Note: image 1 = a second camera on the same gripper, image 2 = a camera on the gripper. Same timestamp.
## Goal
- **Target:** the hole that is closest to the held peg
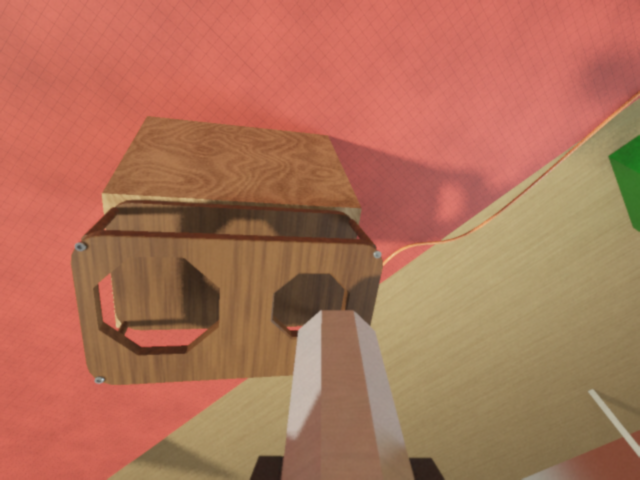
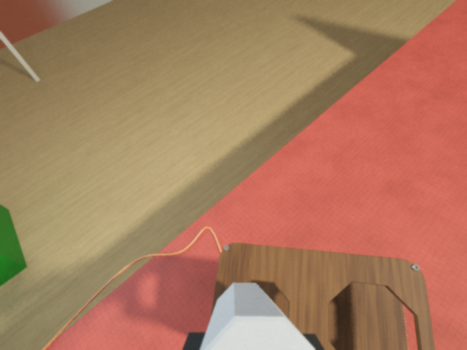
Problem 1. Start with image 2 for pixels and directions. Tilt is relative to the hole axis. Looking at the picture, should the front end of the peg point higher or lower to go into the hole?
lower
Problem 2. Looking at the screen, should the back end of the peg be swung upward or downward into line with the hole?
upward
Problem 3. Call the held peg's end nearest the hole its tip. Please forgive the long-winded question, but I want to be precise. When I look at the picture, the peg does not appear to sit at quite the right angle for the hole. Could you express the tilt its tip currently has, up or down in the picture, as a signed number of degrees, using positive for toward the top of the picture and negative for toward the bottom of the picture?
+7°
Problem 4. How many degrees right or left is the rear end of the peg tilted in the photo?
12° right.
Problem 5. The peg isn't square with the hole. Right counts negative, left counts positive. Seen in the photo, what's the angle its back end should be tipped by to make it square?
12°
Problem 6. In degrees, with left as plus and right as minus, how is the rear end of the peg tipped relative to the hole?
-12°
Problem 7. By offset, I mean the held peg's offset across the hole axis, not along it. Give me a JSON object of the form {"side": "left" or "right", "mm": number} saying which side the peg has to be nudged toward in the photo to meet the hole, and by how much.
{"side": "right", "mm": 7}
